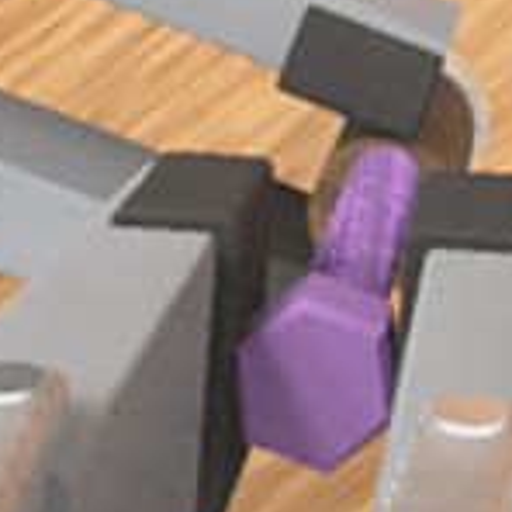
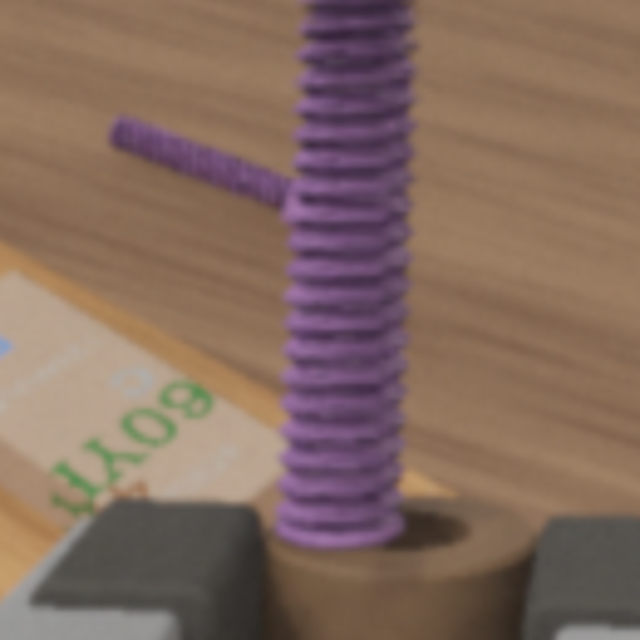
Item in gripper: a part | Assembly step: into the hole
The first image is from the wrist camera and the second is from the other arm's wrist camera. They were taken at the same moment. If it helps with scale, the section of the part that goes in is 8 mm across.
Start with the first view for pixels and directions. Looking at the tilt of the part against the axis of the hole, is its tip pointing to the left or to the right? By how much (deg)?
0.0°
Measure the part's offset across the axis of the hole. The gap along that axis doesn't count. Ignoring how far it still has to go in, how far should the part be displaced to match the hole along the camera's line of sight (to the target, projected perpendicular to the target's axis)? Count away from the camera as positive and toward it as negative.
+4 mm
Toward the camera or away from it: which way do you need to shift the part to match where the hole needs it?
Away
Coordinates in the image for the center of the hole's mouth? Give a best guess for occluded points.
(384,214)
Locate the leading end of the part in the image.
(385,178)
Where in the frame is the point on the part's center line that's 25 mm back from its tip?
(359,255)
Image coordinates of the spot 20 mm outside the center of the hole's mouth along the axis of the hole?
(364,278)
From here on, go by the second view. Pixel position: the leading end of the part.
(338,531)
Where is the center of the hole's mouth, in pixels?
(403,529)
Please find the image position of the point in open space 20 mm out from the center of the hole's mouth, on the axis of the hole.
(415,210)
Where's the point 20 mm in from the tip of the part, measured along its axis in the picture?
(351,209)
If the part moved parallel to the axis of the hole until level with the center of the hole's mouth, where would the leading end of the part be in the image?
(338,534)
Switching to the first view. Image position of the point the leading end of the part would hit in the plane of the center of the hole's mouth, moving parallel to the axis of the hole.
(385,178)
